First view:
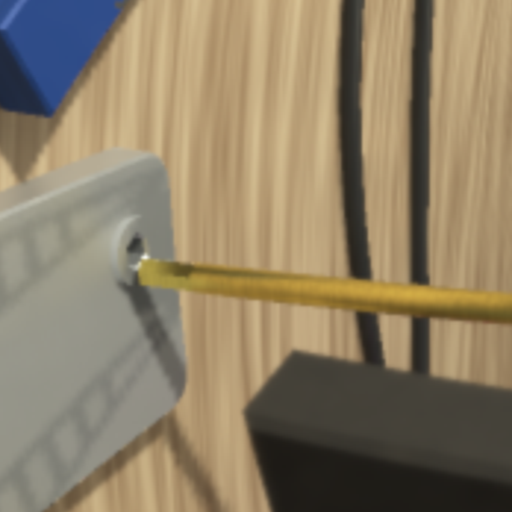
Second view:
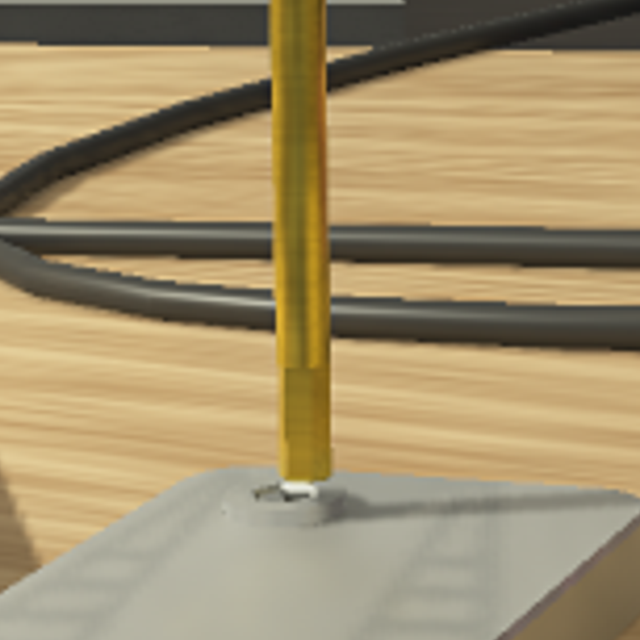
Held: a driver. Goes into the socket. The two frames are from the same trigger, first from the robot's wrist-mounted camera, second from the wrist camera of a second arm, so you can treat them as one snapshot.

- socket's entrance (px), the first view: [137, 252]
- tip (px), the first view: [143, 271]
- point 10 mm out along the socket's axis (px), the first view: [186, 261]
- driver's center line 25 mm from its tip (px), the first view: [282, 287]
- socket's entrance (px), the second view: [284, 492]
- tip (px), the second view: [305, 479]
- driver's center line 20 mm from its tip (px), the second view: [301, 247]
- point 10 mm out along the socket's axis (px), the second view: [277, 381]
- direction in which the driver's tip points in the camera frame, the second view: [0.04, 0.99, 0.16]
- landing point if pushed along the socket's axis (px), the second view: [306, 497]
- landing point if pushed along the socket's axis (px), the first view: [135, 269]
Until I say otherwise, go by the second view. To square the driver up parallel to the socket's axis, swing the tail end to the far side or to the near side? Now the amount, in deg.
7° to the near side
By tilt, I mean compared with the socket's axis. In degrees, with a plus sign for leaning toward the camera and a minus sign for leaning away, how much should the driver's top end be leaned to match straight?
+7°
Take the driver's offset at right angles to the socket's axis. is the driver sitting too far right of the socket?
yes
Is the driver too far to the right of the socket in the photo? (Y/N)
Y
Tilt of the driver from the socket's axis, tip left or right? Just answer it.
left
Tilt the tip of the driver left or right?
Right
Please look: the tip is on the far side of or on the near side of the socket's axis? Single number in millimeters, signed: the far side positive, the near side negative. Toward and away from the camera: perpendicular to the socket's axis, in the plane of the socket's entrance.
-2.0
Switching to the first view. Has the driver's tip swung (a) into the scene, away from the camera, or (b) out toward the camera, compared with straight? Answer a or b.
b
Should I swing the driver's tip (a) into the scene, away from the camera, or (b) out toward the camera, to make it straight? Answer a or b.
a
